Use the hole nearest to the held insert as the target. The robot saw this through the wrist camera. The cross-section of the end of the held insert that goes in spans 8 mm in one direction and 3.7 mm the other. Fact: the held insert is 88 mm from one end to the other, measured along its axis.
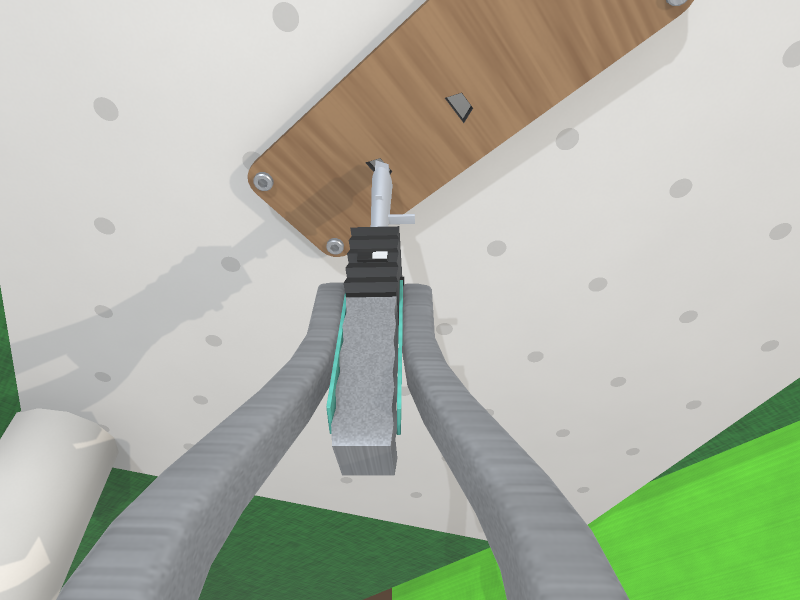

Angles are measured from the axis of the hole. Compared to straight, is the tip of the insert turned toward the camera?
Yes
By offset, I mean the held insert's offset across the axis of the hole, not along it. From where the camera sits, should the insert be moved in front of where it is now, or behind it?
behind
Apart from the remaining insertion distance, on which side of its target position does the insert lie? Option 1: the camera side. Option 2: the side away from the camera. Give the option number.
1
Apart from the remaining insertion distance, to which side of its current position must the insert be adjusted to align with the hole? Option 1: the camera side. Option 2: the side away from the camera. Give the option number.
2
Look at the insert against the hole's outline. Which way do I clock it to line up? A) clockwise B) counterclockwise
B
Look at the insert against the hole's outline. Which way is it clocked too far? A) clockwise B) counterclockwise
A
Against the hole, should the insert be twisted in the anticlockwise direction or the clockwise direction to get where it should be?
anticlockwise
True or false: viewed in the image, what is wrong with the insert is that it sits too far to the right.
True
